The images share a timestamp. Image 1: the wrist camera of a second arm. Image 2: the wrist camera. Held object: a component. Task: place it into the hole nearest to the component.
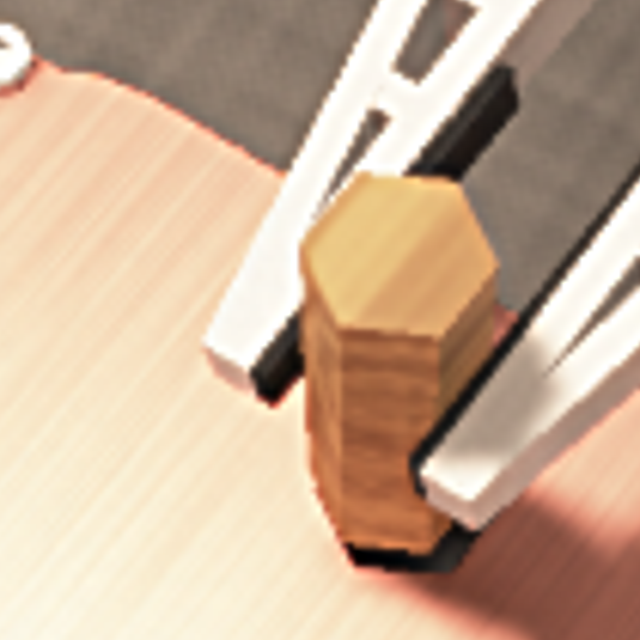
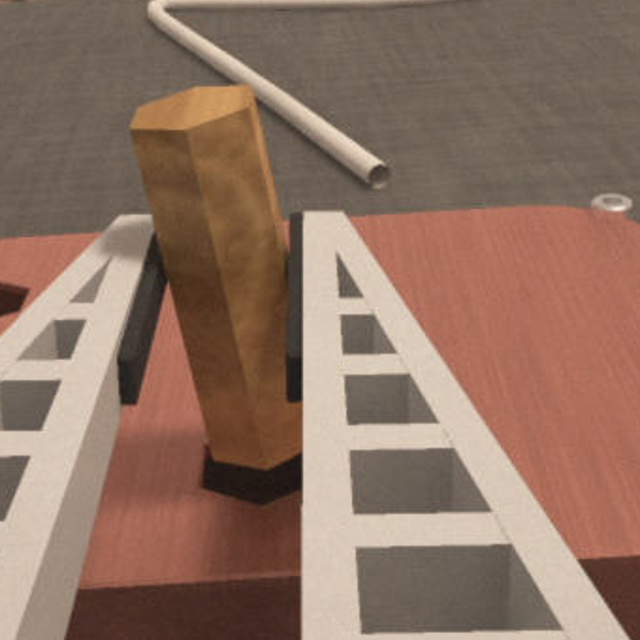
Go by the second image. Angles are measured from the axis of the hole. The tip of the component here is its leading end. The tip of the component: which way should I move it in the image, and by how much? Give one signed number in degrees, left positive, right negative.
7°

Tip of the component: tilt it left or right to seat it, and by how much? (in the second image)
Left by 7°

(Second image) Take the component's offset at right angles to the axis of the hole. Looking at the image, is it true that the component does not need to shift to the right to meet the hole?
Yes

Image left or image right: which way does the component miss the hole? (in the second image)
Image right

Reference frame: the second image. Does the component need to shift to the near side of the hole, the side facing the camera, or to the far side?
near

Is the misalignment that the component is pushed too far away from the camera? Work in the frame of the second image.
Yes
